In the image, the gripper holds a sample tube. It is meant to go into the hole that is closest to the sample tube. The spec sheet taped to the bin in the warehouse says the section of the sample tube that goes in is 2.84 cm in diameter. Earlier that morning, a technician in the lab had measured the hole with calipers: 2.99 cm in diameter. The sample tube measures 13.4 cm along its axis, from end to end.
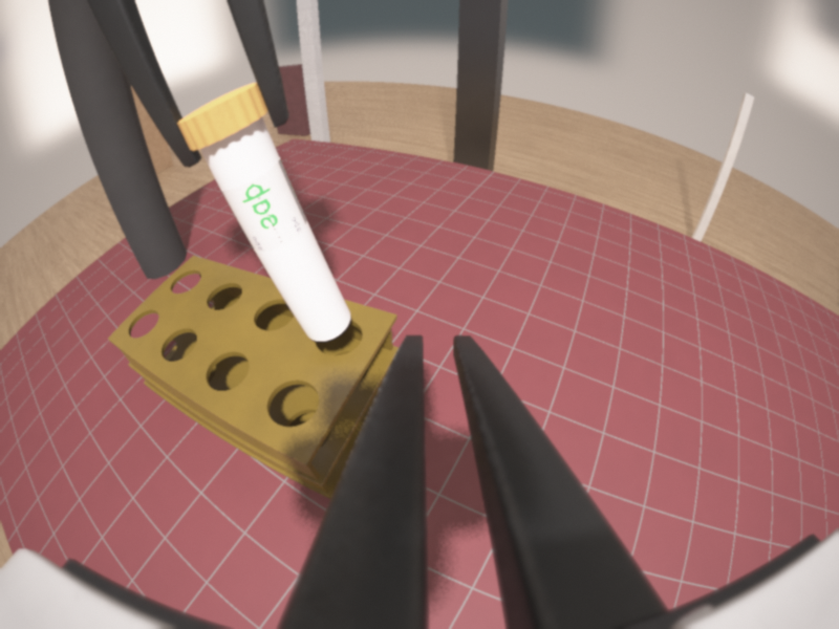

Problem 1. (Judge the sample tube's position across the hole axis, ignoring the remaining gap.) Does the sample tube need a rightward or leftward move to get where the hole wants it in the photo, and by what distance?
Rightward, 4.0 mm
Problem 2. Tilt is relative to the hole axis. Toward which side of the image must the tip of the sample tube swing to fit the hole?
Left
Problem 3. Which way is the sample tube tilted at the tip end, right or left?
Right
